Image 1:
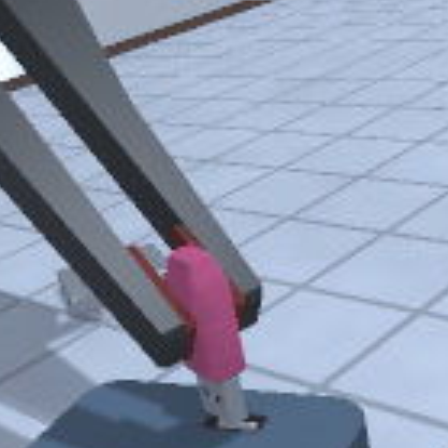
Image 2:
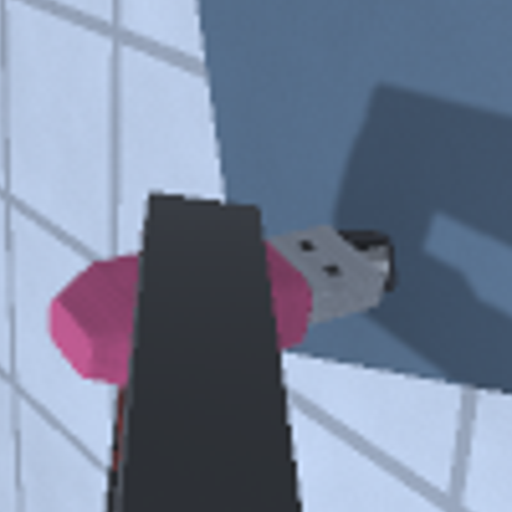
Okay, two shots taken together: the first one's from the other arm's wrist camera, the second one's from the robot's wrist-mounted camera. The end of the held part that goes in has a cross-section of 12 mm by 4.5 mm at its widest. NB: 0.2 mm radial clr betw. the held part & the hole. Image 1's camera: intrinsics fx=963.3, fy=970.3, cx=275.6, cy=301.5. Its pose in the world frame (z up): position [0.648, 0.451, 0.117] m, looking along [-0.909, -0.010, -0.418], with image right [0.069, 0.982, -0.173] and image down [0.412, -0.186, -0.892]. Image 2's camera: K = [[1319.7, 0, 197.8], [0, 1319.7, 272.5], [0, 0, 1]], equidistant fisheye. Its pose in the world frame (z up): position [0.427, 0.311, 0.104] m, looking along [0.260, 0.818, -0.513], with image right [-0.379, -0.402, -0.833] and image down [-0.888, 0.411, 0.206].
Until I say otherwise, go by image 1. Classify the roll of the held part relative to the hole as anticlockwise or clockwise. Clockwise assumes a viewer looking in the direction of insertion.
clockwise
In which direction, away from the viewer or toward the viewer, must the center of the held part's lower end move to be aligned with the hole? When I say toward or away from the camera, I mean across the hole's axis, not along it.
toward
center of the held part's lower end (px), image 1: (225, 413)
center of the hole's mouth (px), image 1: (234, 422)
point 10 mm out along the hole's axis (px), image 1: (226, 383)
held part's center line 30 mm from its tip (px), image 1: (198, 292)
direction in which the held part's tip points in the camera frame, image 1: [0.17, 0.89, 0.42]
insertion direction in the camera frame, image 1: [0.17, 0.89, 0.42]
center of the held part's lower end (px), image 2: (352, 264)
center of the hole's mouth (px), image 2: (355, 259)
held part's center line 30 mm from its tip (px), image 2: (140, 319)
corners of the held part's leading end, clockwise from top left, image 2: (326, 223), (387, 275), (379, 306), (320, 253)
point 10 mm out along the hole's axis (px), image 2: (290, 276)
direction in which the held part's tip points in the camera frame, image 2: [0.83, -0.21, 0.51]
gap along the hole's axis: 2.0 mm
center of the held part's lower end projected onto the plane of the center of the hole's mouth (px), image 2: (365, 260)
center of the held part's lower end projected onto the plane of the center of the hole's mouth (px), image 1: (227, 421)
